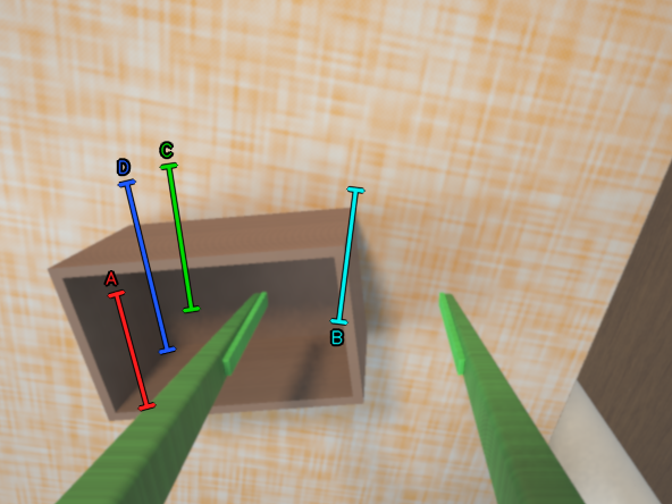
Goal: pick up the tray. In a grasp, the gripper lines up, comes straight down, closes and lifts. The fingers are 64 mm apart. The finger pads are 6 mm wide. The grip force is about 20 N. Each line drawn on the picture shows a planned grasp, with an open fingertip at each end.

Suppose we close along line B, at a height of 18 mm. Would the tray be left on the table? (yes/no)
no
